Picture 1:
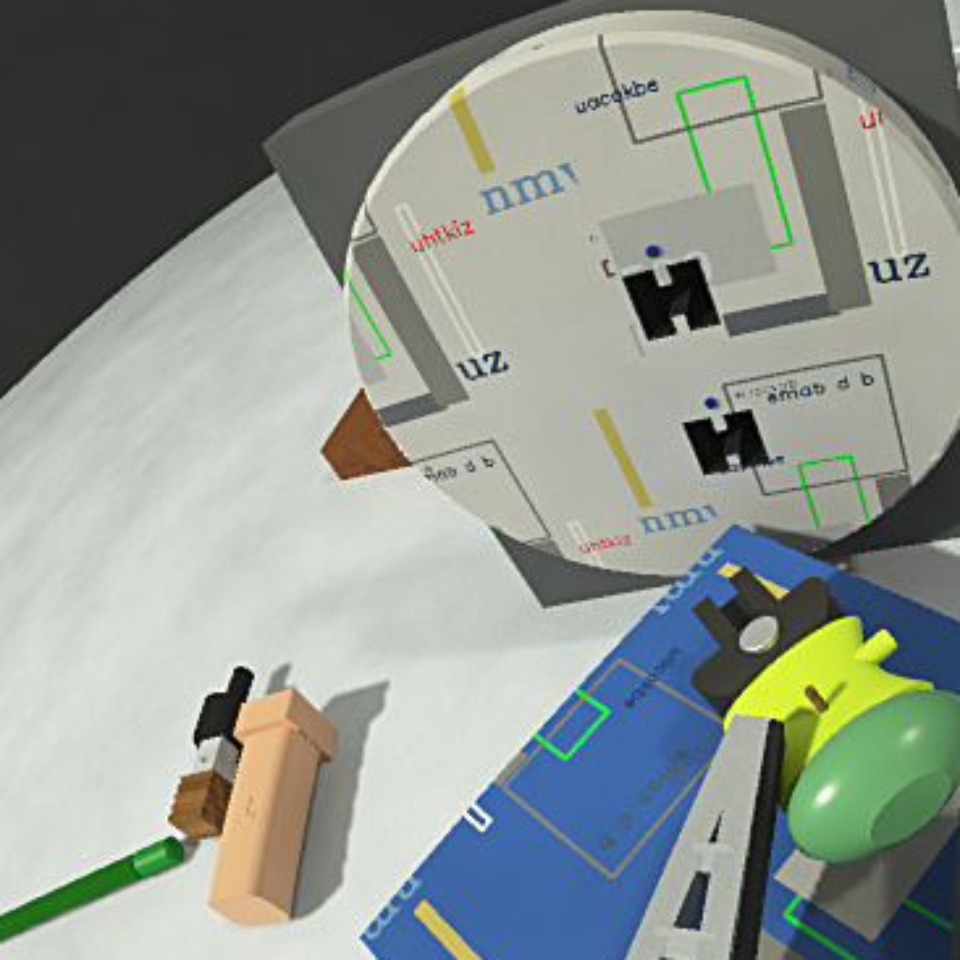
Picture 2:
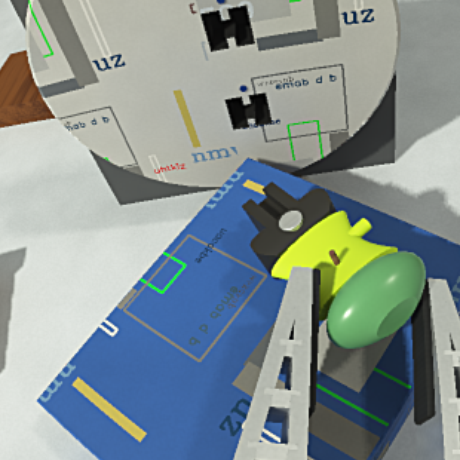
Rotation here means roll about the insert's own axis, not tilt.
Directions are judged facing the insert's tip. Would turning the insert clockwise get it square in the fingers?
No
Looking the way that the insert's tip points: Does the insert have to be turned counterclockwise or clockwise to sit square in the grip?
Clockwise
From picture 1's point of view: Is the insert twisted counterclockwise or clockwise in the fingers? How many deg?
Counterclockwise, 35°
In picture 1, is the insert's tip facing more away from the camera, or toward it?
Away
